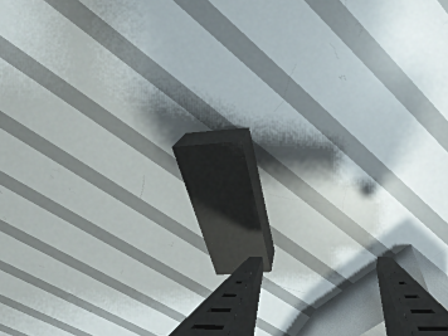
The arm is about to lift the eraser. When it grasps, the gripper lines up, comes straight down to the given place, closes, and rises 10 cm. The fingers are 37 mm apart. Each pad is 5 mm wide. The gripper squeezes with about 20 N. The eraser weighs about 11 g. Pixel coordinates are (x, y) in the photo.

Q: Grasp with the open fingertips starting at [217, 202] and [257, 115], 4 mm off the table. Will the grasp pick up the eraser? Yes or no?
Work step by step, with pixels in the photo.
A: Way in: a finger hits the eraser at [201, 221].
Answer: No
